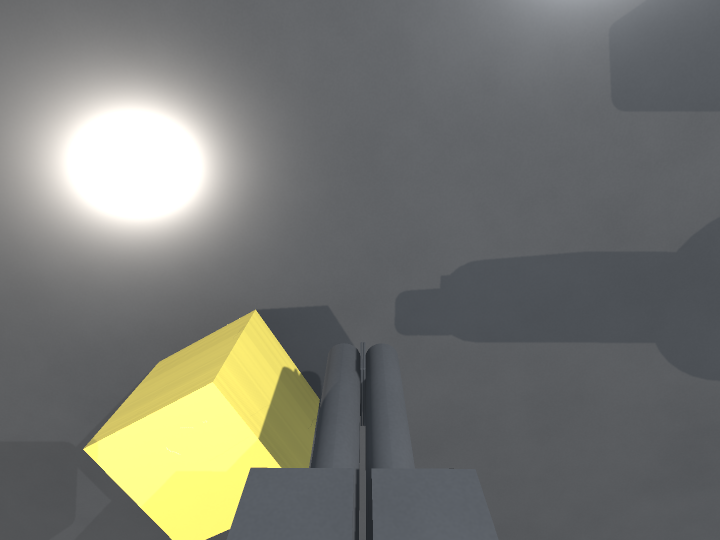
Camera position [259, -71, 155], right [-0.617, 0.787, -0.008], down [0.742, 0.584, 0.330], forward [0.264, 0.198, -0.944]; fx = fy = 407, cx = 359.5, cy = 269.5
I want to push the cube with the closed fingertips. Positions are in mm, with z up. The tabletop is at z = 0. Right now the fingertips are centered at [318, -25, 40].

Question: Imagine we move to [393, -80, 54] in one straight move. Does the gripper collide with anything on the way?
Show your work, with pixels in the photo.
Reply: Path of the gripper's tip: [362, 369] to [79, 459]
Height above the table: 40 mm to 54 mm
After 27 mm, a finger hits the cube at [249, 430].
Answer: Yes

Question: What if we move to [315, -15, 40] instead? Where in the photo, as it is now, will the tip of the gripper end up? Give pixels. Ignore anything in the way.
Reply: [392, 378]

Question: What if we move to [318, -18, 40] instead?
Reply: [378, 380]

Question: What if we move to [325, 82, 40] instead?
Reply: [569, 530]

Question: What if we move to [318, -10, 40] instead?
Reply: [397, 392]
